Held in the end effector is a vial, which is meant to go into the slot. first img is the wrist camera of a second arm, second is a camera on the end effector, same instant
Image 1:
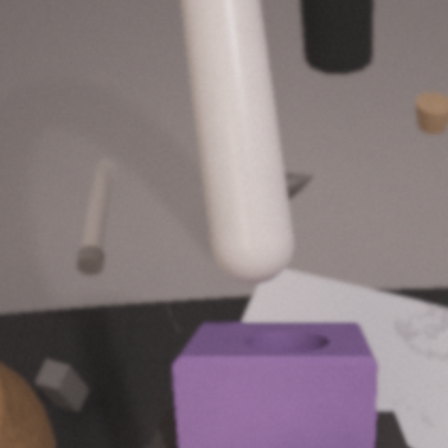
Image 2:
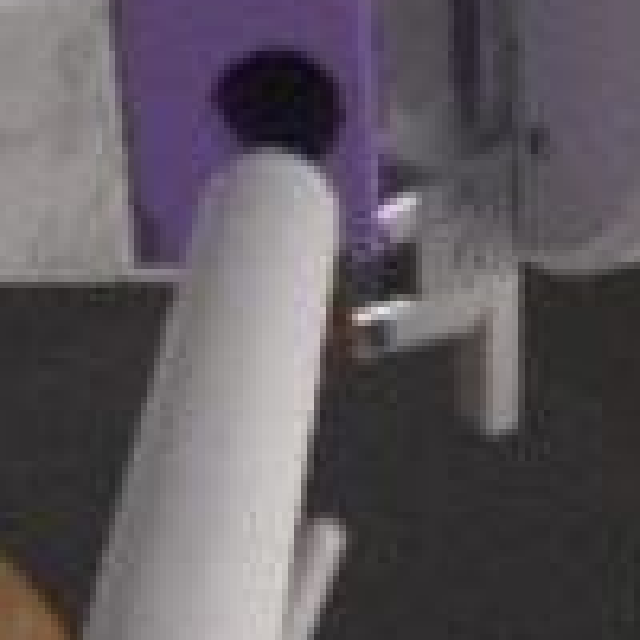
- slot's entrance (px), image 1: (286, 341)
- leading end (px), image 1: (258, 283)
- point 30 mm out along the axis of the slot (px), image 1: (286, 184)
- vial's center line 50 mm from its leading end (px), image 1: (224, 35)
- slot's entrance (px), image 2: (275, 112)
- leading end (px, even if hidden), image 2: (274, 187)
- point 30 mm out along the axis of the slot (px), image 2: (276, 201)
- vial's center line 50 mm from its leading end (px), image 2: (221, 445)
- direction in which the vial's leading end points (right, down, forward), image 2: [0.14, -0.63, 0.77]
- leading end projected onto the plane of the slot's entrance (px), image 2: (274, 155)
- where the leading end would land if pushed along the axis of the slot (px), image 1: (259, 340)

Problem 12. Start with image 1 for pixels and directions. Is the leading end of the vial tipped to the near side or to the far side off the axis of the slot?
near side

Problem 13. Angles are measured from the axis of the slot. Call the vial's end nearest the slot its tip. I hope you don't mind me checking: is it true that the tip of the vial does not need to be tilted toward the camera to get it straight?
Yes

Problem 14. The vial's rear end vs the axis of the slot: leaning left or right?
left

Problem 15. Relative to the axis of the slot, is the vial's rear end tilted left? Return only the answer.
yes
